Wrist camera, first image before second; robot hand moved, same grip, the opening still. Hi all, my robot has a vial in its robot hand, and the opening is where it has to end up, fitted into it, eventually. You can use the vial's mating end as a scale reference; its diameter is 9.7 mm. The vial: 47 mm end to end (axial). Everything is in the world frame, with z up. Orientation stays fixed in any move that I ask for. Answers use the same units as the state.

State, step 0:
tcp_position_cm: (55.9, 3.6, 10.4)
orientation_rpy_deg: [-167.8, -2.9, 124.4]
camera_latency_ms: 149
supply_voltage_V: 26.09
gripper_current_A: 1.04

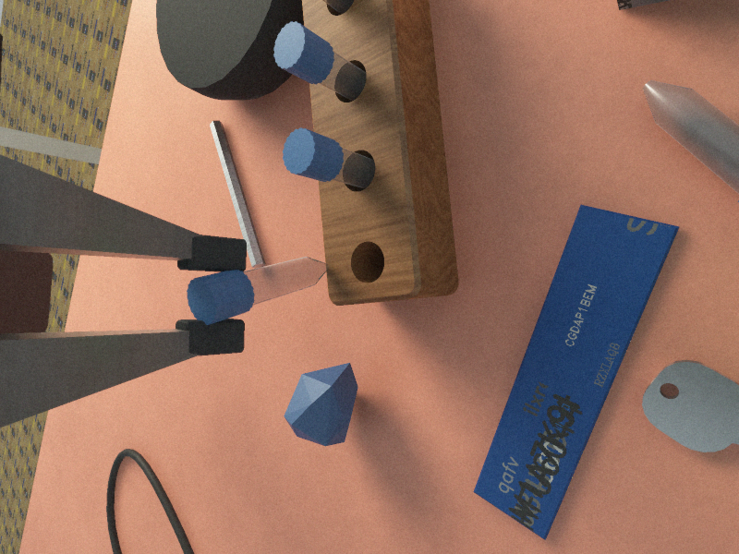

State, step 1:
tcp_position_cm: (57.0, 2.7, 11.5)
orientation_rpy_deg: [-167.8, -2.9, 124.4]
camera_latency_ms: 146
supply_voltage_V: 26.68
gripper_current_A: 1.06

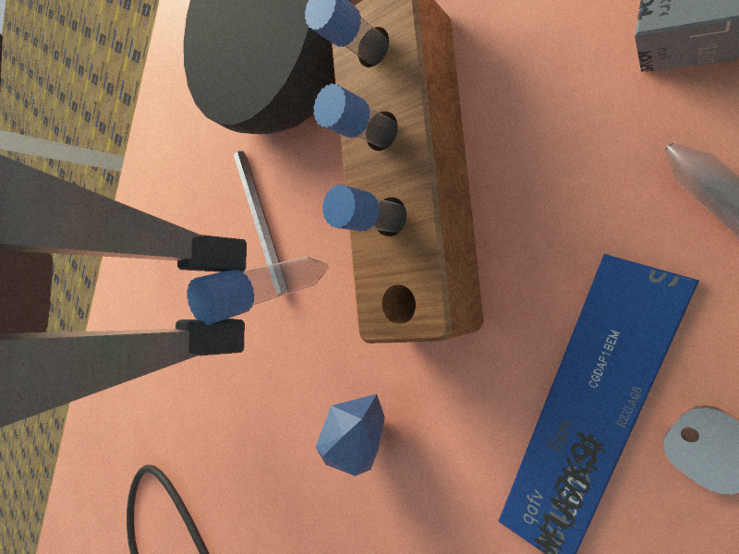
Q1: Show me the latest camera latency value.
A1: 146 ms
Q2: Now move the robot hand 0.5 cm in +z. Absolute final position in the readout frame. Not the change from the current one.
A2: (57.0, 2.7, 12.0)
